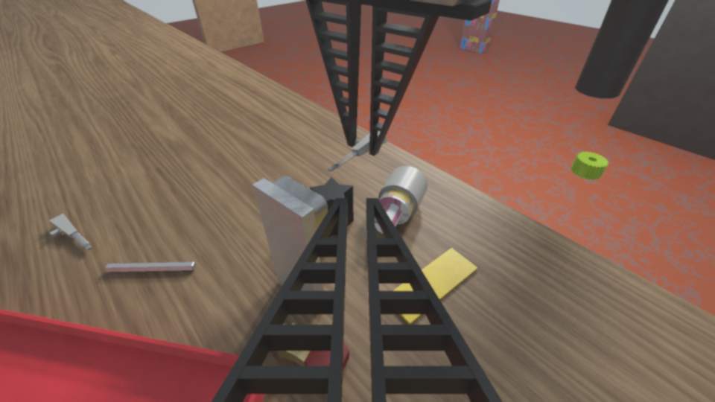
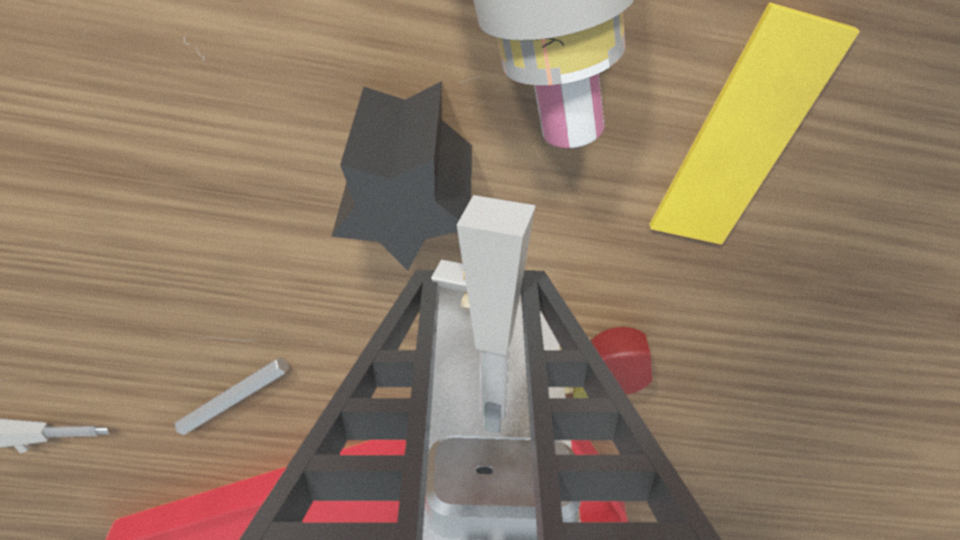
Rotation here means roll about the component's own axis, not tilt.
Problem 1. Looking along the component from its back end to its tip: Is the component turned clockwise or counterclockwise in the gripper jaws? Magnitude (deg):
Clockwise, 17 degrees
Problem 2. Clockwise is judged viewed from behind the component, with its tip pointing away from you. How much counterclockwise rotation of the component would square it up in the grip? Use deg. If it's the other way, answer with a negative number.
+17
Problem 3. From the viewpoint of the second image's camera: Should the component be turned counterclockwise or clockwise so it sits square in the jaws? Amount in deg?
Counterclockwise, 17 degrees
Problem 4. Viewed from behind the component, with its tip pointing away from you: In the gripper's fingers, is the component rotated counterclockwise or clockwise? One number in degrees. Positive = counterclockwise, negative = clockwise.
-17
